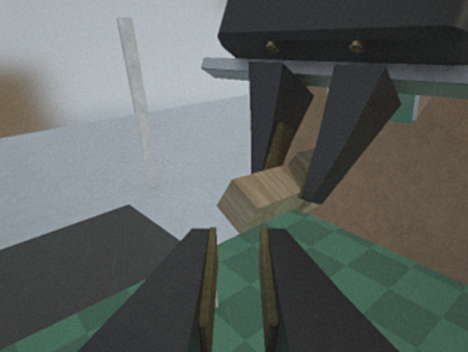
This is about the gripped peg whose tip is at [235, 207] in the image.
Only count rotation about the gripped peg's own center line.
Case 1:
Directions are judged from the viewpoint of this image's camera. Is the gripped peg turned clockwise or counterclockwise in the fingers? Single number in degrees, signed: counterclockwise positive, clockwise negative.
-30
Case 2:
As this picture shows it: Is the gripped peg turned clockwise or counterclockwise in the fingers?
clockwise
